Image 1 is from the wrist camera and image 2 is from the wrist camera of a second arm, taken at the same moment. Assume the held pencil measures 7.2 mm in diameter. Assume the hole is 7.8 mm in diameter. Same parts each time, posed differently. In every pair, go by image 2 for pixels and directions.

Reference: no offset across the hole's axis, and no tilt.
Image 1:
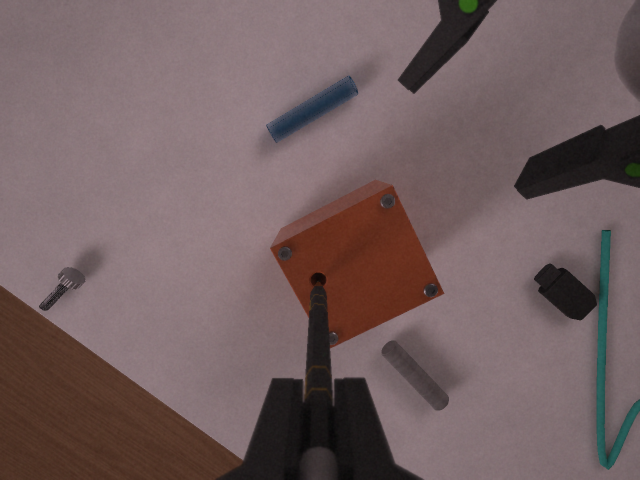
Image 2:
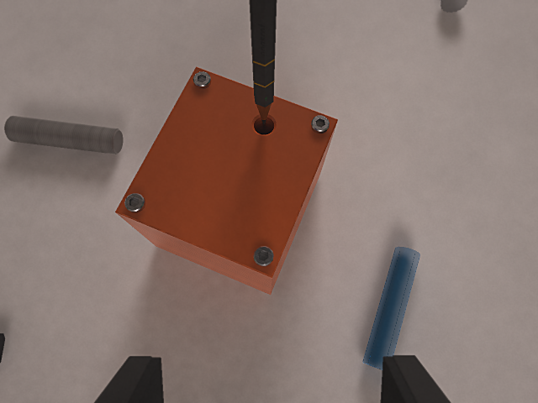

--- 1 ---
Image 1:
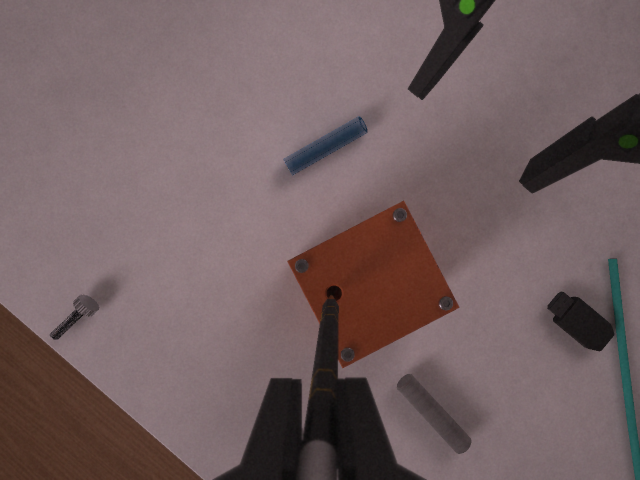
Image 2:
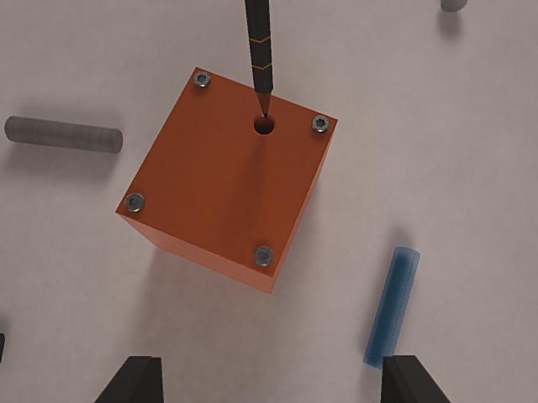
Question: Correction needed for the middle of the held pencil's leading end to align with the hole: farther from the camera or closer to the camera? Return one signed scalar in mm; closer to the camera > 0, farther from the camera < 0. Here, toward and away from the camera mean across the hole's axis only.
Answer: 1
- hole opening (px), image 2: [264, 124]

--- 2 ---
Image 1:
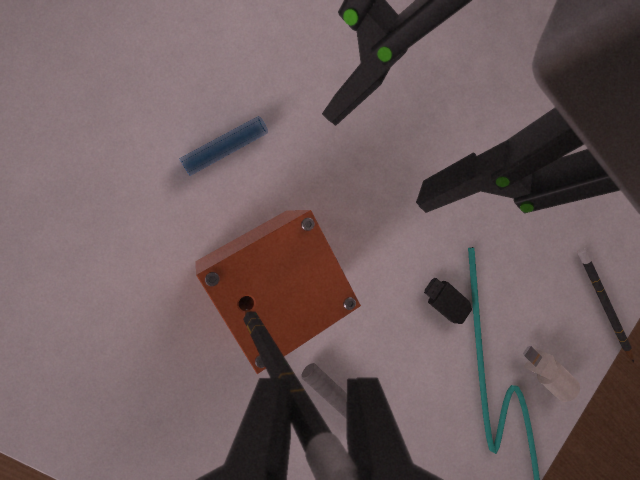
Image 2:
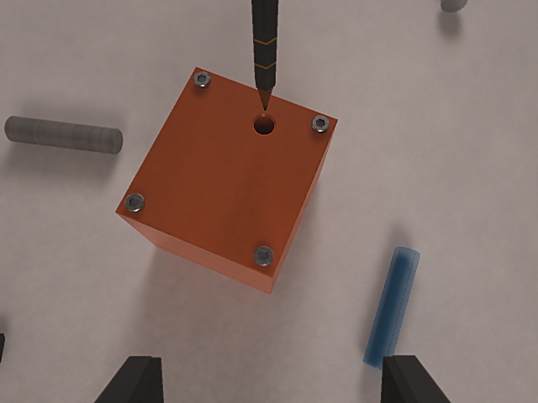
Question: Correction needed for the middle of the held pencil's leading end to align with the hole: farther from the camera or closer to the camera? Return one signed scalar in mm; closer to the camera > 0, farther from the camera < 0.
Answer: 1
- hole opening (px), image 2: [264, 124]

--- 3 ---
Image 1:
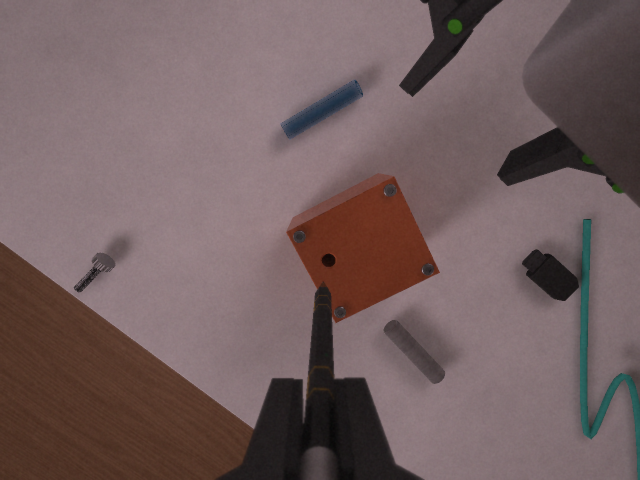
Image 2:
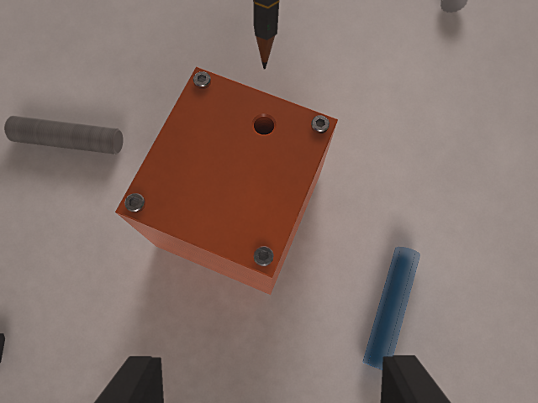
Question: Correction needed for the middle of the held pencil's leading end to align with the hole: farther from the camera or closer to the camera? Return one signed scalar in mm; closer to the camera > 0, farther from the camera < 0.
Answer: 5
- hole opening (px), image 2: [264, 124]
